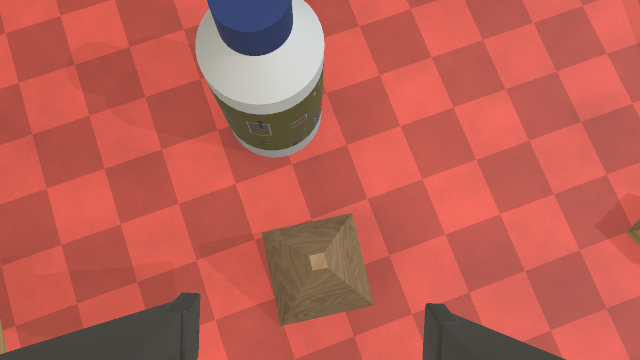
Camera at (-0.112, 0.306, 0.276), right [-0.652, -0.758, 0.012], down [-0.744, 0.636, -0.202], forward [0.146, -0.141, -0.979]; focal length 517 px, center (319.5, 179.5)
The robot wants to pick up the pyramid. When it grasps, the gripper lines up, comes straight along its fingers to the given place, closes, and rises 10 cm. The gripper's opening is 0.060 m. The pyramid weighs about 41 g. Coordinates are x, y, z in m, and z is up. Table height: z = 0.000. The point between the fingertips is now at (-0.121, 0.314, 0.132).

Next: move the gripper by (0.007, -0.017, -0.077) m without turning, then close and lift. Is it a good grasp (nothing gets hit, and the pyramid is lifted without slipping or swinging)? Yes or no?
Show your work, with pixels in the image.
Open fingertips: (261, 271) and (404, 277)
Their height above the table: 0.055 m
Way in: clear.
The fingers overlap it by 0.019 m from their tips.
Width at the pads: 0.018 m
Once gripped, the pads press on it about 20° from head-on.
Weight: about 41 g
Center of mass: (317, 266)
The pads can hold that.
Answer: Yes

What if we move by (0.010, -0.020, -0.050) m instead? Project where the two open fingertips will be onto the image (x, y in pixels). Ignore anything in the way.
(255, 256) and (416, 263)

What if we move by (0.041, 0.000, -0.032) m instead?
(146, 222) and (322, 230)
